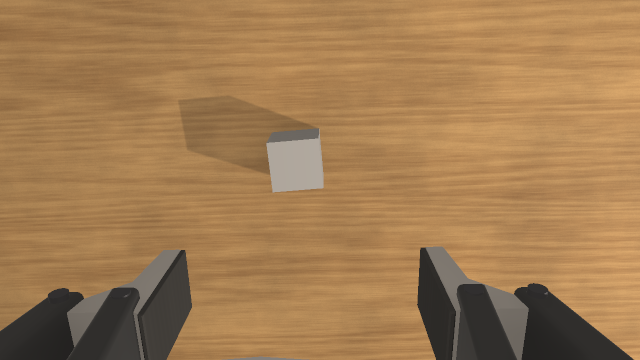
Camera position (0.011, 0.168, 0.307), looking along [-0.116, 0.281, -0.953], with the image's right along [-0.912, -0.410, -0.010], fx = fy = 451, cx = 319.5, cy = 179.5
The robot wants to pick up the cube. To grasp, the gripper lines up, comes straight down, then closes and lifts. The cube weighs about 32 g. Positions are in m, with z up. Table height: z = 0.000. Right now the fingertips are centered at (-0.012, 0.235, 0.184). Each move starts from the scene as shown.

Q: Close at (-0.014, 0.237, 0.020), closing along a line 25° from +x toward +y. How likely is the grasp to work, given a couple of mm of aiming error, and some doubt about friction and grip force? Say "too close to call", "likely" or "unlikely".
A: likely

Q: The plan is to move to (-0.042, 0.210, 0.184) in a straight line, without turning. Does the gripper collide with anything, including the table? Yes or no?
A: No

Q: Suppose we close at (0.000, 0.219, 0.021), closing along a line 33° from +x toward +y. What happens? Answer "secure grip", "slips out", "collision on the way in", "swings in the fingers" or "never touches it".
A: slips out

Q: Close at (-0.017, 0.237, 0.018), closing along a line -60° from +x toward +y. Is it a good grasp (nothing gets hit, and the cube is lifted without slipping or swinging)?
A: Yes.
